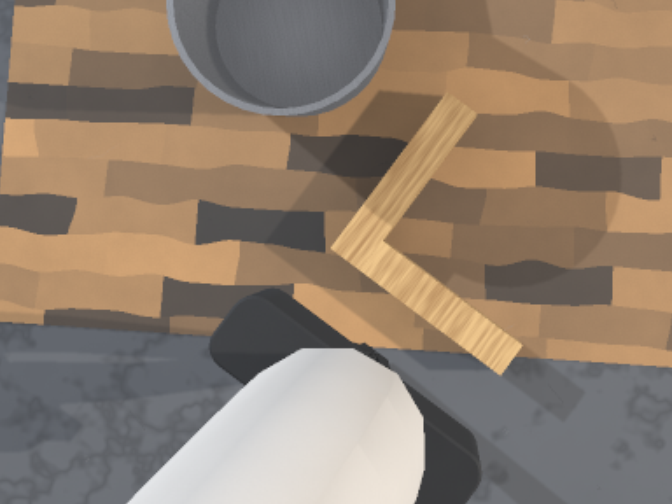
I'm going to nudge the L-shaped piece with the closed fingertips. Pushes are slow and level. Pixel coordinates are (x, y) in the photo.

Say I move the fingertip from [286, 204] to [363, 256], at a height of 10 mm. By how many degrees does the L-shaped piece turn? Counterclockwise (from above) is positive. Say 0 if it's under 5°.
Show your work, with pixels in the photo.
In the photo, it goes mostly right.
The center of mass is at [421, 240].
The push's line passes below the center of mass.
Pushing right, below the center of mass, turns it counterclockwise.
Answer: 16
